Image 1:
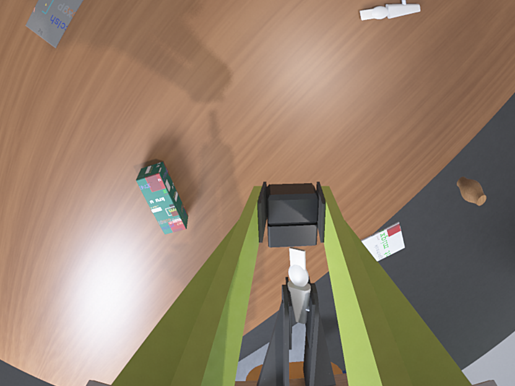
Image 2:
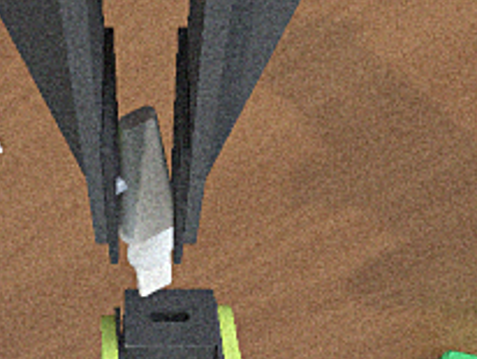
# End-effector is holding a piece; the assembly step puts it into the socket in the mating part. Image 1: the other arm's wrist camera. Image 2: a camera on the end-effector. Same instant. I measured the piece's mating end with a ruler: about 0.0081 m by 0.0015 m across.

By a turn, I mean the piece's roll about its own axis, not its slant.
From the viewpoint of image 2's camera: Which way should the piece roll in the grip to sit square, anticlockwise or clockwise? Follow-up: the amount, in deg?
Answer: clockwise, 29 deg
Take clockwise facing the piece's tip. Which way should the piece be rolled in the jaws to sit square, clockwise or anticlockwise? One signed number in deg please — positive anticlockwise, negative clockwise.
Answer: 29
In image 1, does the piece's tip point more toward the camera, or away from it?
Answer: toward
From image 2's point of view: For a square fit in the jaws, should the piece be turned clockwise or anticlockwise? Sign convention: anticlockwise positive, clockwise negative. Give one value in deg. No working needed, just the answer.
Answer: -29
